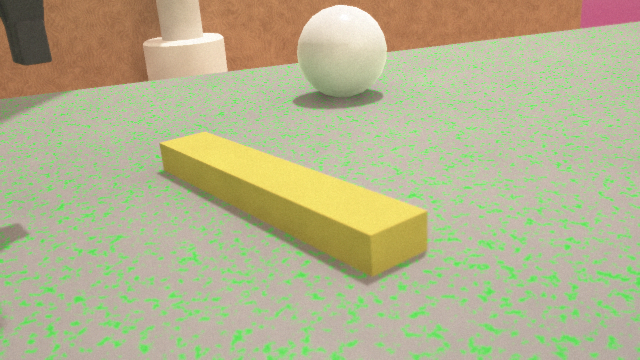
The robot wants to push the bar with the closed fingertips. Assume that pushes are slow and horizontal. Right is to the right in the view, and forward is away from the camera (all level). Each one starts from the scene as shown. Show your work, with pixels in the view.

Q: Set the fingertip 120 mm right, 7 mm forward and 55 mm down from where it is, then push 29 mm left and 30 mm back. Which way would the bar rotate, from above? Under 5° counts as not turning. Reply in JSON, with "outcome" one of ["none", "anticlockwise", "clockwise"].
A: Center of mass: [267, 186]
Path: [350, 171] to [278, 202]
Looking along the push, its line passes 16 mm left of the center of mass.
Pushing on the left turns it clockwise.
Answer: {"outcome": "clockwise"}

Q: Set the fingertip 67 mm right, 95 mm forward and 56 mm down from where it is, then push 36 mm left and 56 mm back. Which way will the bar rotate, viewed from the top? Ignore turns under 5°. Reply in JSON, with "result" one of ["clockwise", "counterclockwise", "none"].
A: Center of mass: [267, 186]
Path: [250, 127] to [161, 163]
Looking along the push, its line passes 69 mm right of the center of mass.
Pushing on the right turns it counterclockwise.
Answer: {"result": "counterclockwise"}

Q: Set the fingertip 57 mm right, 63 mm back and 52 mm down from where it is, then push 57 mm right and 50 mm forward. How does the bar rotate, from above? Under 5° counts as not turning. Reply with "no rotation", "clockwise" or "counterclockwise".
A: Center of mass: [267, 186]
Path: [159, 250] to [337, 183]
Looking along the push, its line passes 25 mm right of the center of mass.
Pushing on the right turns it counterclockwise.
Answer: counterclockwise

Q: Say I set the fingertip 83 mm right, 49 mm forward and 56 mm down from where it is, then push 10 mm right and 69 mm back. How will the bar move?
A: Center of mass: [267, 186]
Path: [271, 148] to [282, 201]
Looking along the push, its line passes 5 mm left of the center of mass.
The fingertip meets that side 59° from head-on, so it slides along it, and the force ends up near the center of mass.
Answer: It slides along with almost no turn.

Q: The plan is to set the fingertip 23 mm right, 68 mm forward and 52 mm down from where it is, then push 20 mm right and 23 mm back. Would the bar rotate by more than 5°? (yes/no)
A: Center of mass: [267, 186]
Path: [159, 139] to [188, 150]
The line of the push goes through the center of mass.
That leaves almost no lever to turn it.
Answer: no
